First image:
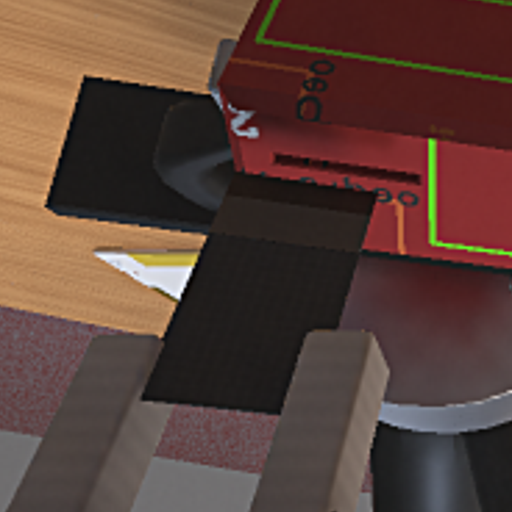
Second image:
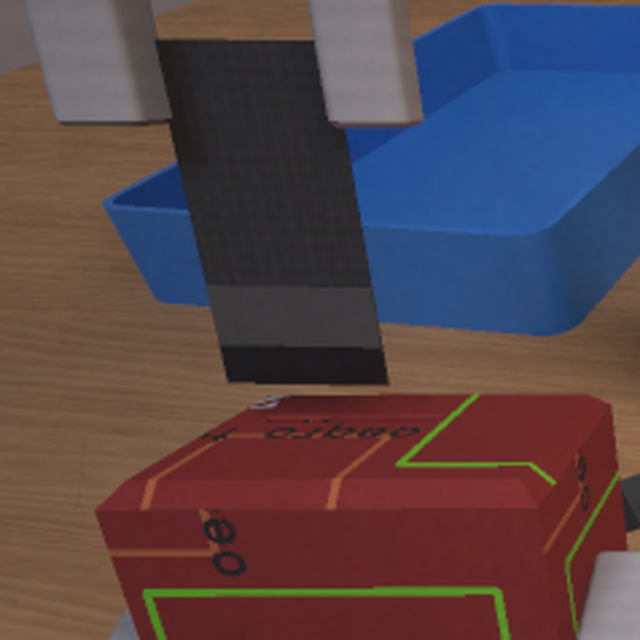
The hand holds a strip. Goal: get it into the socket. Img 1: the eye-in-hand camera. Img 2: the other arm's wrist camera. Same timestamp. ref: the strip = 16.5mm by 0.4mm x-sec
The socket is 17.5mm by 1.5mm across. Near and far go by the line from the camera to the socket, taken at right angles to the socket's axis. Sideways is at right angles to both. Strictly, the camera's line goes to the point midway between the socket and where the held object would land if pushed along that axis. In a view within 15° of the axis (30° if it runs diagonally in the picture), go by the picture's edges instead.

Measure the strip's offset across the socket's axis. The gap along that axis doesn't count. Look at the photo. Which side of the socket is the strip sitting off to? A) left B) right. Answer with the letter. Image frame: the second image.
A
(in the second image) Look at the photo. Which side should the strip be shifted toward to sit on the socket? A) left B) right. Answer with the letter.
B
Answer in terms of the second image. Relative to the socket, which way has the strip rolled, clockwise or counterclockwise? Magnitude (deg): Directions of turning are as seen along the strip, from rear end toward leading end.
Clockwise, 2°
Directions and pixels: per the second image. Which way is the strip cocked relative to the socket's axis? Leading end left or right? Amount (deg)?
Left, 2°
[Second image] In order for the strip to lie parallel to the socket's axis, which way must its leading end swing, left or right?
Right
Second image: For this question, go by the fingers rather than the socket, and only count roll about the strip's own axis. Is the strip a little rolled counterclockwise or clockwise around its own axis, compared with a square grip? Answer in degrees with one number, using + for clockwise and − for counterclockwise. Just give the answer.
14
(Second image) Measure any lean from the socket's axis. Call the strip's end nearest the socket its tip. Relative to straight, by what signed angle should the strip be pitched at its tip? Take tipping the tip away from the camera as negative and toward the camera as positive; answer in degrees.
-2°
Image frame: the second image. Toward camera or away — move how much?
2.2 mm toward the camera.
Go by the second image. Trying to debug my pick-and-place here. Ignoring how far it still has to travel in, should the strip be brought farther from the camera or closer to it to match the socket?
Closer
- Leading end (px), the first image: (307, 183)
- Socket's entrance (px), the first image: (346, 169)
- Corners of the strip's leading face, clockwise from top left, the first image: (237, 171), (375, 192), (375, 194), (238, 173)
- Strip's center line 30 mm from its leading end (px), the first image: (231, 389)
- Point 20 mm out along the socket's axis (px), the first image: (302, 297)
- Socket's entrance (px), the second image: (350, 418)
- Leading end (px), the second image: (308, 384)
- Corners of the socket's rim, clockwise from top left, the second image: (261, 421), (269, 416), (437, 415), (432, 420)
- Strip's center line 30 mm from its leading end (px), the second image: (245, 67)
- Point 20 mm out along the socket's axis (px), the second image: (305, 221)
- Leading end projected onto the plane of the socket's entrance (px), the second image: (316, 417)
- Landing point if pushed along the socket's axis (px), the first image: (315, 162)
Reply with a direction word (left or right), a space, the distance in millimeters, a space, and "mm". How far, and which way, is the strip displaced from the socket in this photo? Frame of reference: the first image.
left 3.7 mm
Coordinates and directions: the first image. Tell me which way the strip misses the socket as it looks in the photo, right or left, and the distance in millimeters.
Left, 3.7 millimeters
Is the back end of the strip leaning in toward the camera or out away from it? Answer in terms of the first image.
toward
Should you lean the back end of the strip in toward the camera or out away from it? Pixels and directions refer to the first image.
away
